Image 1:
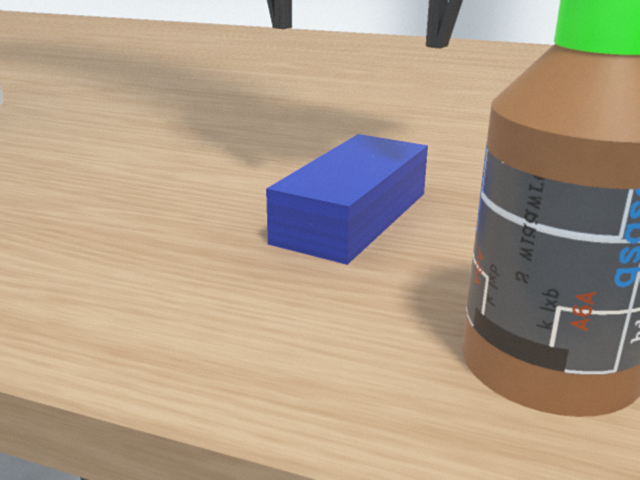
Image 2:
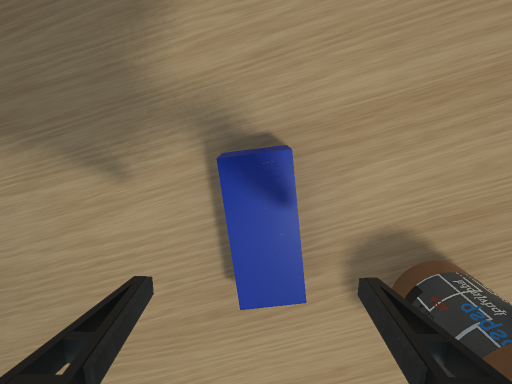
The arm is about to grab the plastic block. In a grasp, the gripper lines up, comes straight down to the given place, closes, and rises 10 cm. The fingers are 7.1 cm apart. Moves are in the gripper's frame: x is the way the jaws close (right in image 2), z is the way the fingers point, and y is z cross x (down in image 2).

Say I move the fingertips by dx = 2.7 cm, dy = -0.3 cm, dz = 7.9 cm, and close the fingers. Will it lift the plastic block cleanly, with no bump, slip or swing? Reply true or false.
false
